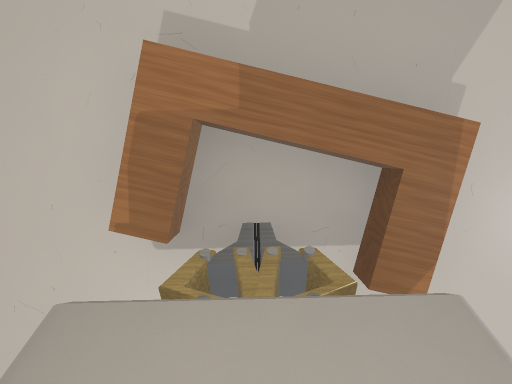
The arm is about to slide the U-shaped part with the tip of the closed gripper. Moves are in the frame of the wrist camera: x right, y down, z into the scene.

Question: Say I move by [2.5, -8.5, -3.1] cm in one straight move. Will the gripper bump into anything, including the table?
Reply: Yes.
